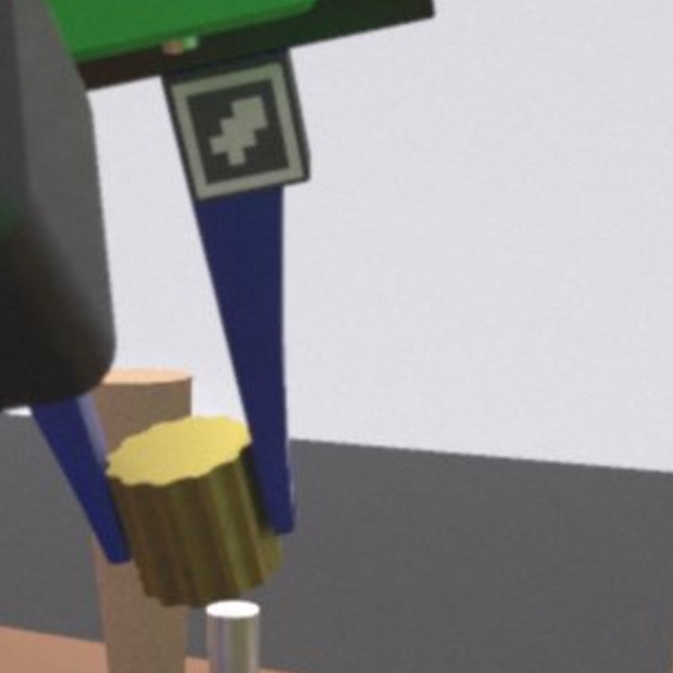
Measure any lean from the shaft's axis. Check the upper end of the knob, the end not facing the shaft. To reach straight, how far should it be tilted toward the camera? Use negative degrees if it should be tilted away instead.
-14.3°
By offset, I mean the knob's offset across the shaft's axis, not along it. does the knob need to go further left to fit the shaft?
no
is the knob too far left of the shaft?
yes
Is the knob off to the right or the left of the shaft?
It's off to the left.
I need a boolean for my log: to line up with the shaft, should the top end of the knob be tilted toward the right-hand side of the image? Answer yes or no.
yes
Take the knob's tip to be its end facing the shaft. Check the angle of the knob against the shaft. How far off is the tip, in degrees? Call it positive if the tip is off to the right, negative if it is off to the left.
+12.5°
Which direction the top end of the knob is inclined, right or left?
It is inclined to the left.
